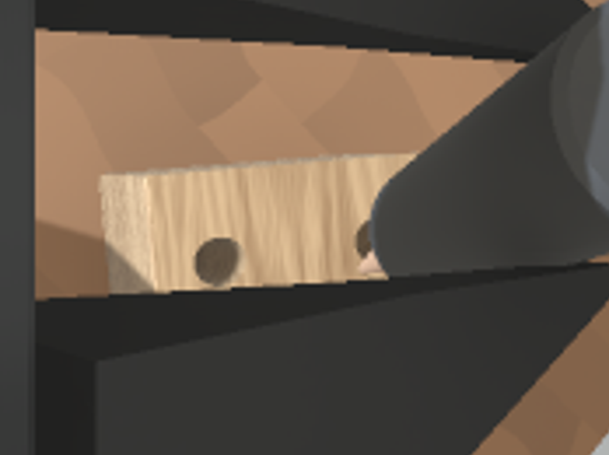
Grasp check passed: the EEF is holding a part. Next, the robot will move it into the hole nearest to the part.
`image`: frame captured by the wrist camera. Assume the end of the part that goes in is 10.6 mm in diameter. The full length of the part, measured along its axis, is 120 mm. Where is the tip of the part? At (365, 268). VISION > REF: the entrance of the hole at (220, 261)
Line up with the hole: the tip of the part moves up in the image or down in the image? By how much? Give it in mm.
down, 5.6 mm
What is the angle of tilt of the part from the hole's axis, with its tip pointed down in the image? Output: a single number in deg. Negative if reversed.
7
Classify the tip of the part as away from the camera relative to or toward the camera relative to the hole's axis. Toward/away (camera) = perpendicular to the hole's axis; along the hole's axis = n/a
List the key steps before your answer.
Tip at (365, 268), hole at (220, 261)
Gap along the axis ≈ 71.9 mm
Pushed straight in, it lands at (248, 243)
Its miss has a component of 21.4 px away from the camera
Scale that way ≈ 4.39 px/mm
Offset = 21.4 / 4.39 = 4.9 mm
Answer: away
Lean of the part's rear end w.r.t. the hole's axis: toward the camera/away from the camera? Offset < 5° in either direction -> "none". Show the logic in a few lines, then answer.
Tip at (365, 268)
50 mm back along its center line: (435, 230)
If it were straight, that would be at (501, 297)
The difference has a component of 75.2 px toward the camera
At about 6.51 px/mm, that's 75.2 / 6.51 = 11.6 mm
Its rear end leans asin(11.6 / 50) = 13° that way, so its tip points away from the camera
Answer: toward
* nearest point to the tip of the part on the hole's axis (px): (330, 292)
